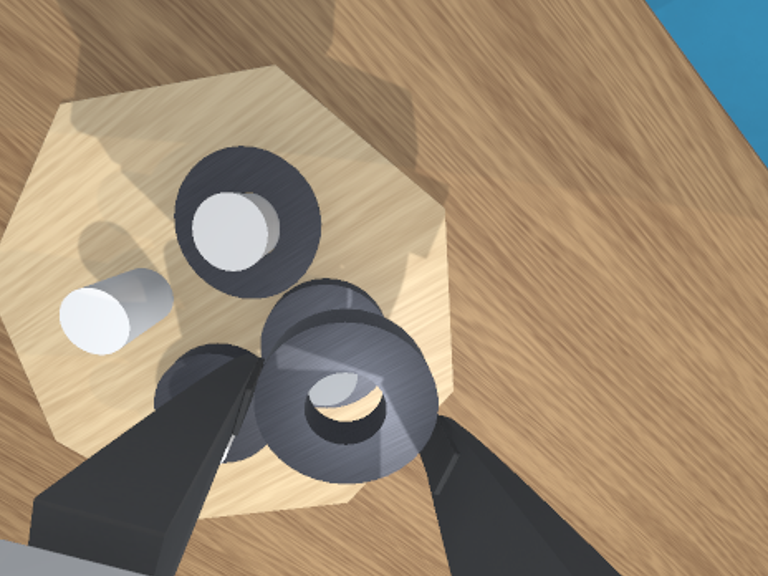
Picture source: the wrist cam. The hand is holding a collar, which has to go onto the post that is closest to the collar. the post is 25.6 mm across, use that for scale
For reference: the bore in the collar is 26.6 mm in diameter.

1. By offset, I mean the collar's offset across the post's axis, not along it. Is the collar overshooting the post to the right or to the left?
right
